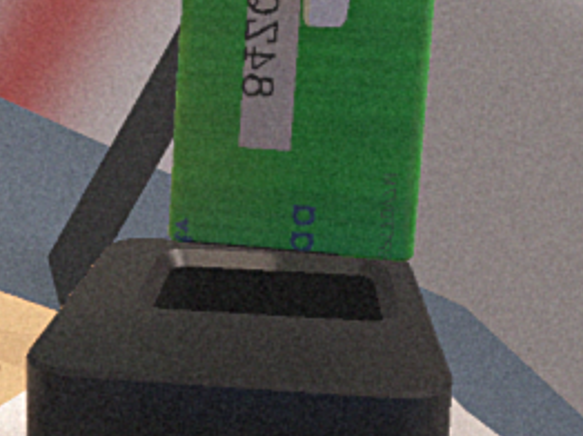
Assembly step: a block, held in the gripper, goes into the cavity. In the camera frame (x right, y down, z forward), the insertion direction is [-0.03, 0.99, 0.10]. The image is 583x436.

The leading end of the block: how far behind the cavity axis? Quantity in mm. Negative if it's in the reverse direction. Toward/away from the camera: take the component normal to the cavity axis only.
-11
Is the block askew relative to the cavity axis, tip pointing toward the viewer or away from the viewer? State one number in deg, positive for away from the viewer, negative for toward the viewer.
-1.3
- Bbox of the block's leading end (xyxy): [169, 204, 410, 262]
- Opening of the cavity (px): x=269, y=281
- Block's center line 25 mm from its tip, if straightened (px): x=297, y=33
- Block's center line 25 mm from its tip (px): x=304, y=33
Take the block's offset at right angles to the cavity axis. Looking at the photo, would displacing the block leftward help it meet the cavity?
Yes
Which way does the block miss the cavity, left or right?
right
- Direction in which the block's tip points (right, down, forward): [-0.06, 0.99, 0.08]
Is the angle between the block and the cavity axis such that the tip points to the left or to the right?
Left
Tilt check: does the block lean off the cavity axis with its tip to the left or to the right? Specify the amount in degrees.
Left, 2.0°
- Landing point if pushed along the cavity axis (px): x=287, y=310
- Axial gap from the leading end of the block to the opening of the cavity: 10 mm
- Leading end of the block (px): x=290, y=230
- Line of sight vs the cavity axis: 70.4°
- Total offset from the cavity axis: 11 mm
